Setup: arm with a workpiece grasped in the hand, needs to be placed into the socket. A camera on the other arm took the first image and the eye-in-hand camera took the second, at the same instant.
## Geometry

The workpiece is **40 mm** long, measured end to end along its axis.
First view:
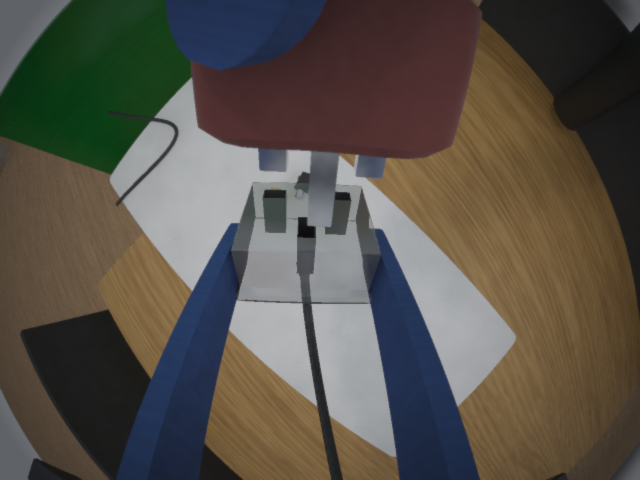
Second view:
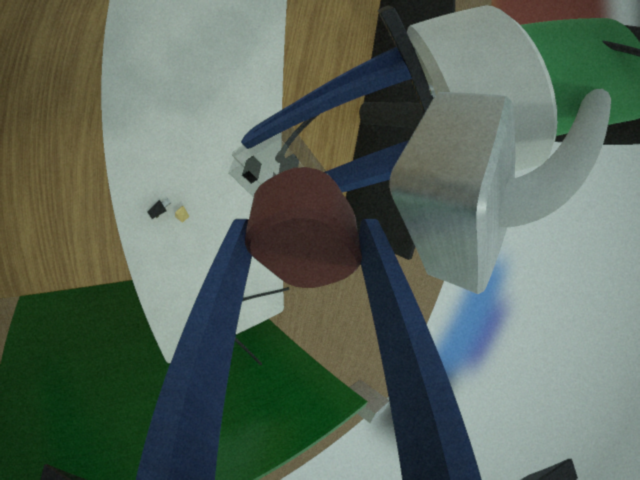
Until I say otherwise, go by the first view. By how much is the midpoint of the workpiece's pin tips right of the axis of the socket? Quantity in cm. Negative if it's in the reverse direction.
+0.30

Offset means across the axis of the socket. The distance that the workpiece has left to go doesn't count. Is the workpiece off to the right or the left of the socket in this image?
The right

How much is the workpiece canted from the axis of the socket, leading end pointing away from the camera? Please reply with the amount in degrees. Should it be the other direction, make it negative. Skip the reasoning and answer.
0

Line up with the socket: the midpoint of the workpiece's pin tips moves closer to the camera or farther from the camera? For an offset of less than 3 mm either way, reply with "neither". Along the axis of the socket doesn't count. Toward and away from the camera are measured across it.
farther

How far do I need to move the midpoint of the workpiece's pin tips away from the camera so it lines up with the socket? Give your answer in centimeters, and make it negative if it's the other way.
+1.98

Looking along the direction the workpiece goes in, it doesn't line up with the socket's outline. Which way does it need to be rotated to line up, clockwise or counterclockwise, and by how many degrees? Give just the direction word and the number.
counterclockwise 3

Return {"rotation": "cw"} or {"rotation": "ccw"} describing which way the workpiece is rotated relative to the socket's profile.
{"rotation": "cw"}
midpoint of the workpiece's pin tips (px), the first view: [320, 192]
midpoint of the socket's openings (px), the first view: [306, 211]
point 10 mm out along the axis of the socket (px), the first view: [308, 183]
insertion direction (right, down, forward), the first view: [-0.06, 0.73, 0.68]
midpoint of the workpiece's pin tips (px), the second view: [305, 185]
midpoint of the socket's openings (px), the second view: [276, 182]
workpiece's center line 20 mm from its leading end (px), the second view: [305, 217]
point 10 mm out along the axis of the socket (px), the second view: [275, 194]
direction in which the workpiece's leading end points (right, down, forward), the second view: [-0.02, -0.76, 0.65]
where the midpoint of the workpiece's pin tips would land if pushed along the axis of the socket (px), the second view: [305, 161]
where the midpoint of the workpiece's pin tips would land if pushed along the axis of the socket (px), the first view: [314, 258]
